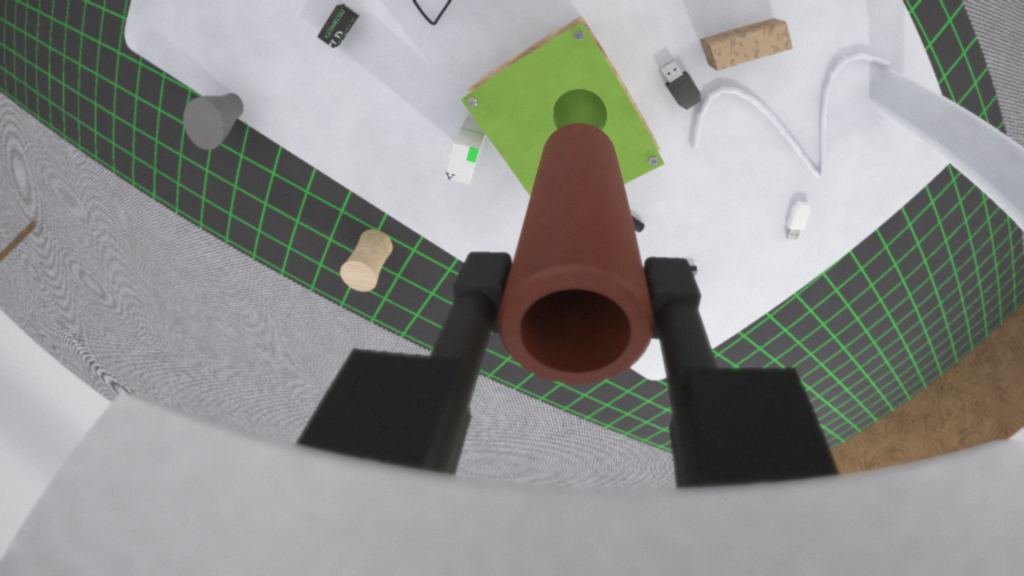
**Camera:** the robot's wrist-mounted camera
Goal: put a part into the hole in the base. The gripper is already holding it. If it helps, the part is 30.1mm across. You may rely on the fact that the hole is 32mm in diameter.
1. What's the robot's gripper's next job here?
It's lined up and straight, so slide it straight in.
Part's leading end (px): [579, 158]
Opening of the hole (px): [579, 115]
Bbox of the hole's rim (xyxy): [552, 89, 606, 140]
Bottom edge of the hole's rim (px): [578, 140]
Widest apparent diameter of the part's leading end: 74 px
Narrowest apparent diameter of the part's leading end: 69 px
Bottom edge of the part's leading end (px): [576, 192]
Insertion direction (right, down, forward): [0.14, -0.58, 0.80]
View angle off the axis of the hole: 12 deg
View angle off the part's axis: 18 deg

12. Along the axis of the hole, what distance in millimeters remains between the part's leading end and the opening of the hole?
Unclear from nearly end-on: about 70 to 96 mm. A look from the side would help.
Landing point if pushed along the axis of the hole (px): [579, 114]
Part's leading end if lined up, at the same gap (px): [580, 159]
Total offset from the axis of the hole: 1 mm
